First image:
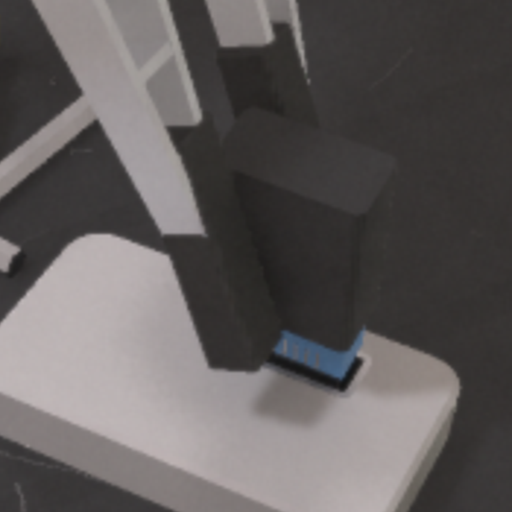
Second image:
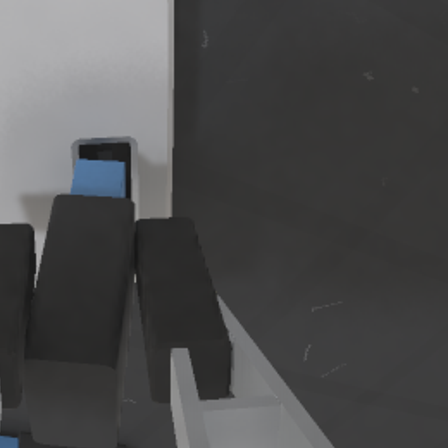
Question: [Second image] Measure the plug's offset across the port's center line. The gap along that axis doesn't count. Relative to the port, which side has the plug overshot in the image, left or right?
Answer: Left

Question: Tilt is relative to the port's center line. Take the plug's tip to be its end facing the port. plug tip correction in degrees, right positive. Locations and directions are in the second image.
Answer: -8

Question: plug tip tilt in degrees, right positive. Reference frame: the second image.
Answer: 8

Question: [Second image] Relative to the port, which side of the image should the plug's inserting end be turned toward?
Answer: Left
